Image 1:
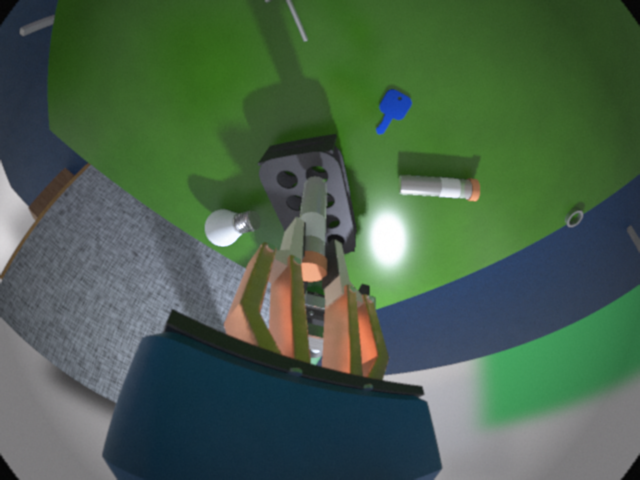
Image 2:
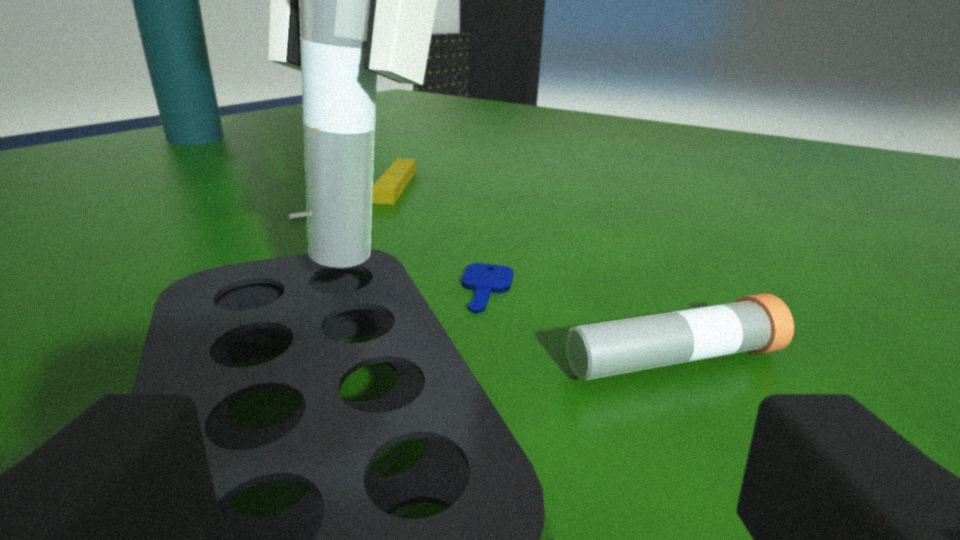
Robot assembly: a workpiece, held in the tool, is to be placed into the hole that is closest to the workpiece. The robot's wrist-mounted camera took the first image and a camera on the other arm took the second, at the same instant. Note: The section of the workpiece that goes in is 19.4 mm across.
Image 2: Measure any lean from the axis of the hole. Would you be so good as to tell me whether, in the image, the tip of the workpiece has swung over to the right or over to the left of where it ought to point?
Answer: It has swung 5.4° over to the left.
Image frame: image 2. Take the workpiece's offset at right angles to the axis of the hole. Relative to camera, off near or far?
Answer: Near
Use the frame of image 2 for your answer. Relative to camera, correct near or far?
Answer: Far
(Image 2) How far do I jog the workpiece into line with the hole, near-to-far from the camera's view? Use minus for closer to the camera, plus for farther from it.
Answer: +2.8 mm
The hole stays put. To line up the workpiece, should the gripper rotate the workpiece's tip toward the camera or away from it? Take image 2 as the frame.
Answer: Rotate the tip 4.3° toward the camera.
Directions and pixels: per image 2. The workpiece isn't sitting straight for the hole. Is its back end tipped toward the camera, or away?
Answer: Toward
